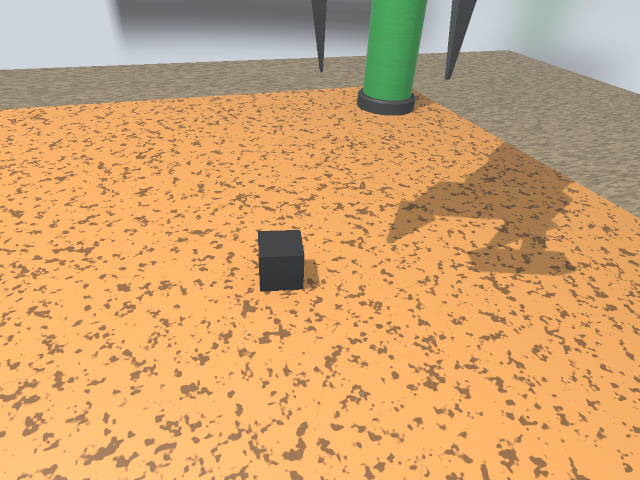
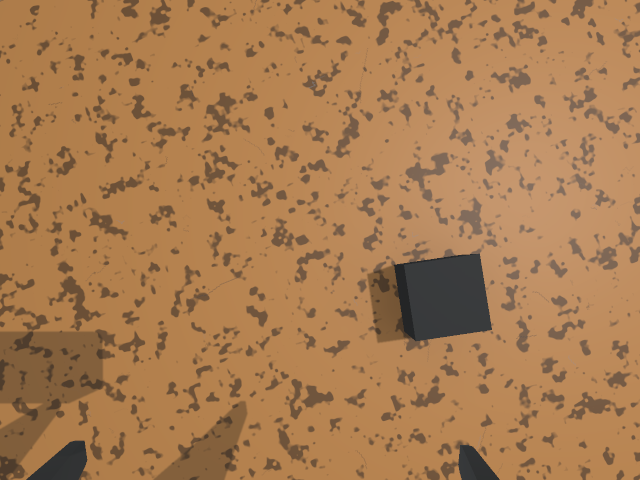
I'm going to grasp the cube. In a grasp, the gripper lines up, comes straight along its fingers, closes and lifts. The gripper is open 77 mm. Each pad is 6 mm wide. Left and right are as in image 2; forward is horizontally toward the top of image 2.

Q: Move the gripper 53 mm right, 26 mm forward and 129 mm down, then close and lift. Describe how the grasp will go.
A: It's held firmly, and lifts cleanly.

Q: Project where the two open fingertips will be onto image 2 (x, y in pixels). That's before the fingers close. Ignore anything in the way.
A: (332, 290) and (505, 292)

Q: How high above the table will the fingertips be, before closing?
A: 19 mm

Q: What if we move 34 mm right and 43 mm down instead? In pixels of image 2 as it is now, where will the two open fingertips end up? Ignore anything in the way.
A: (269, 398) and (540, 401)

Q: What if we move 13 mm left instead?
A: (25, 450) and (397, 454)

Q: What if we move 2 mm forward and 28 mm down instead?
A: (133, 403) and (431, 406)
